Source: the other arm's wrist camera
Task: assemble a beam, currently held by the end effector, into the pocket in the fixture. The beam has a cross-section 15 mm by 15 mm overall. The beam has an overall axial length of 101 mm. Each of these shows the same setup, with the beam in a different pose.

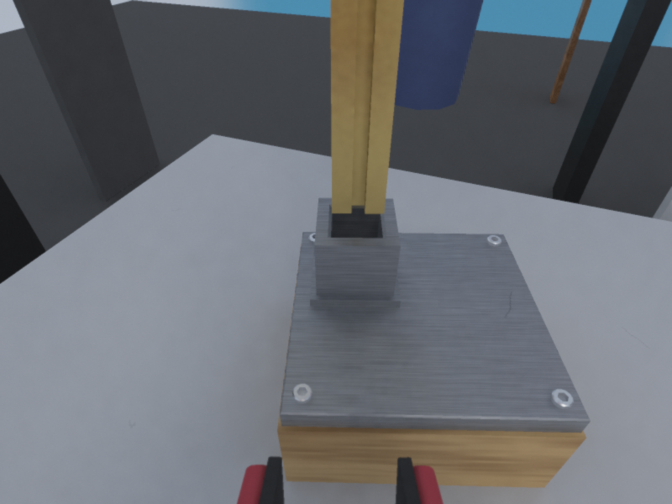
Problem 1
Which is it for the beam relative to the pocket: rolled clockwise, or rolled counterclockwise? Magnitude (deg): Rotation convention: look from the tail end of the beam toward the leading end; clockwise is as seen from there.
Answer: 0 degrees

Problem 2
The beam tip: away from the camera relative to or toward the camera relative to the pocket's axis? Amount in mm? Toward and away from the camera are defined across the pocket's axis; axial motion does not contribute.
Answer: Toward, 0.2 mm

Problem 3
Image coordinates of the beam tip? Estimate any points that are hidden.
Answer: (357, 199)

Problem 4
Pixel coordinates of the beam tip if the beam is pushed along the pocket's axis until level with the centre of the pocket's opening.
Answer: (356, 220)

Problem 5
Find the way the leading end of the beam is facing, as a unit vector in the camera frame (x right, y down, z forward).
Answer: [0.01, 0.76, 0.65]

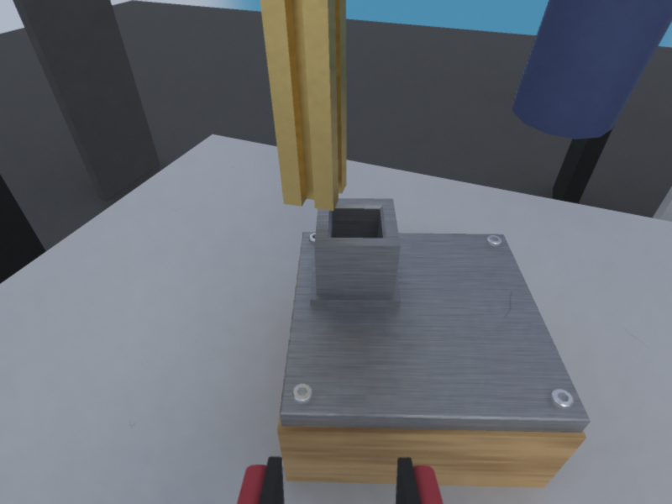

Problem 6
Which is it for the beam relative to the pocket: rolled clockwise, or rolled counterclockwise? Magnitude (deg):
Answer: Clockwise, 15 degrees

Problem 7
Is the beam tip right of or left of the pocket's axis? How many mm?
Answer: Left, 12.4 mm

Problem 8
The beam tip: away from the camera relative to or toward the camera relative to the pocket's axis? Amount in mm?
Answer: Away, 0.1 mm

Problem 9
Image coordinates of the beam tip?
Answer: (316, 194)

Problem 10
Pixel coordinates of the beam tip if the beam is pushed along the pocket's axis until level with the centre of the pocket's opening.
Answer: (317, 219)

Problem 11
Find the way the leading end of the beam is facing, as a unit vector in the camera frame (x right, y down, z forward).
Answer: [0.03, 0.78, 0.63]

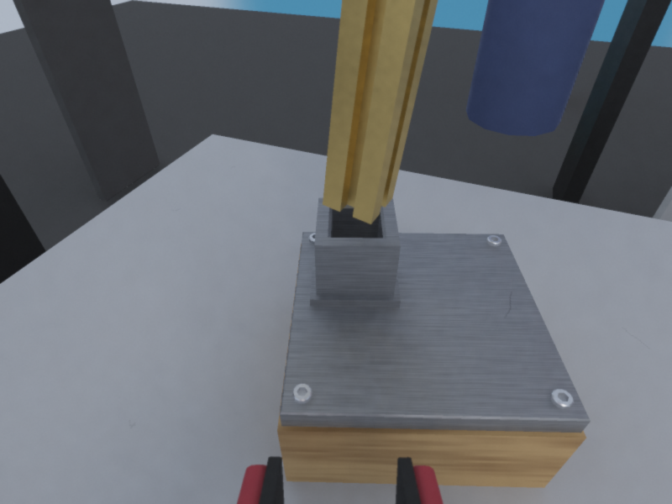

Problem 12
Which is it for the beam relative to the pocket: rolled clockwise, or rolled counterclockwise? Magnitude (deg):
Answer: Clockwise, 28 degrees

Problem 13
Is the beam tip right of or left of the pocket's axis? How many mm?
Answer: Right, 0.3 mm

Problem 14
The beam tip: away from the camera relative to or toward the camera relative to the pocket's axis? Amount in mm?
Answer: Toward, 6.3 mm

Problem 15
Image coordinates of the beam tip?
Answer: (358, 201)

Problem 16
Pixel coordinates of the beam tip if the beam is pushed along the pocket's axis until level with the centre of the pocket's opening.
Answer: (356, 232)

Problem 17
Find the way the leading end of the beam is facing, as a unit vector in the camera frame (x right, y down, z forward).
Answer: [-0.09, 0.74, 0.67]

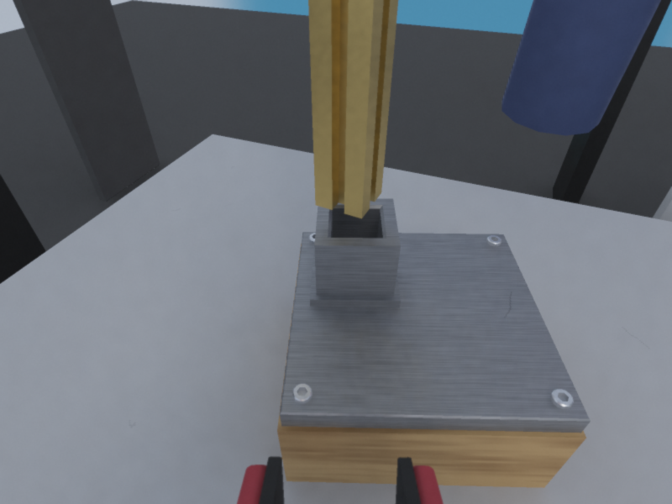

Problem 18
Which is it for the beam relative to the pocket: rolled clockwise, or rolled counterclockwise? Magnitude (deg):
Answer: Clockwise, 26 degrees

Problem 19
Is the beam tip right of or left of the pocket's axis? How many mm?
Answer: Left, 2.5 mm

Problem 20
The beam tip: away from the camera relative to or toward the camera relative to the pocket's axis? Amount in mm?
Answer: 0.0 mm

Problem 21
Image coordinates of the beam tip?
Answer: (349, 198)

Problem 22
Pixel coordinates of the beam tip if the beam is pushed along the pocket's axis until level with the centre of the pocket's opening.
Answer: (348, 220)

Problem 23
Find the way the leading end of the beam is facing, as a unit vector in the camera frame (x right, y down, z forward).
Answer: [0.00, 0.76, 0.65]

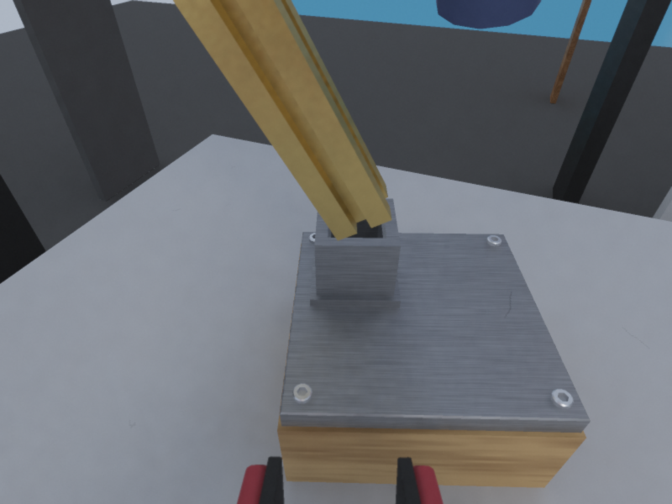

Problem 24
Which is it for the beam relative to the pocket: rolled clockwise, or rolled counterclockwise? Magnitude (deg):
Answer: Counterclockwise, 1 degree

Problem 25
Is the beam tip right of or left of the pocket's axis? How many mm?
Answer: Right, 1.6 mm

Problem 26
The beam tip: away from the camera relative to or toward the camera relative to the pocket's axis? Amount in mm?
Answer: Toward, 14.8 mm

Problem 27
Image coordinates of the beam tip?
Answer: (362, 212)

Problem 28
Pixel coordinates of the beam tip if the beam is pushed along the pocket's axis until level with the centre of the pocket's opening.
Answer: (360, 251)

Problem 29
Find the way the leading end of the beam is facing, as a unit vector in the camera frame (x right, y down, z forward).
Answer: [0.46, 0.64, 0.62]

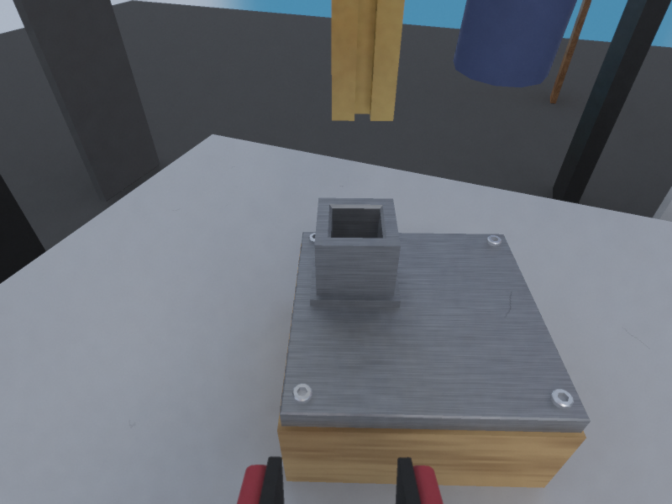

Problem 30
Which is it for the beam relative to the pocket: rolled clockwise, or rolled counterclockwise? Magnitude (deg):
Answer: 0 degrees

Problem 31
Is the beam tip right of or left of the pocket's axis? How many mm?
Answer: 0.0 mm

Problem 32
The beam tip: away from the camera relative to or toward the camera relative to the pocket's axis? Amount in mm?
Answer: 0.0 mm

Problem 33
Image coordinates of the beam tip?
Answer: (361, 108)

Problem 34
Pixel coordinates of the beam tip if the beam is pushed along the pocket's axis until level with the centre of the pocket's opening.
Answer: (356, 220)

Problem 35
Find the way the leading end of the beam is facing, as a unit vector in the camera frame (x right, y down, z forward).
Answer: [0.00, 0.76, 0.65]
